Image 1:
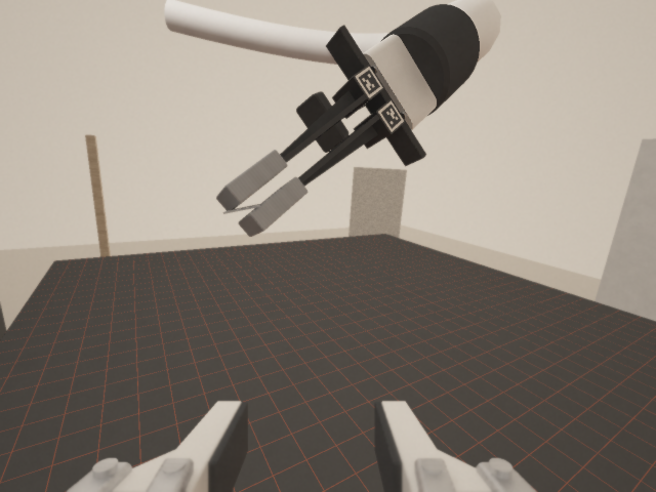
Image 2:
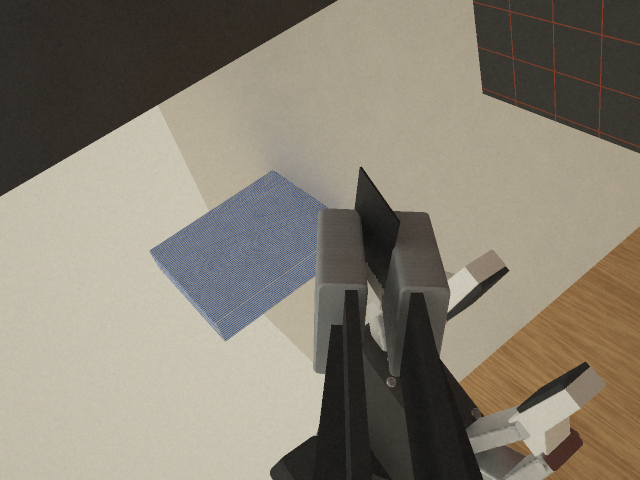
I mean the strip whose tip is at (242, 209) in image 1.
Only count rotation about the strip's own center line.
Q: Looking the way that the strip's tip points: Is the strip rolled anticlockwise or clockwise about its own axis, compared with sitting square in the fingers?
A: Anticlockwise

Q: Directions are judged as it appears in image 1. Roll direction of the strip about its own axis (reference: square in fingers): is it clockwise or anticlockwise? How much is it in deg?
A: Clockwise, 27°

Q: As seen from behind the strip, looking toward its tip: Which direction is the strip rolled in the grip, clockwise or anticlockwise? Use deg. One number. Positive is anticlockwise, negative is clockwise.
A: 27
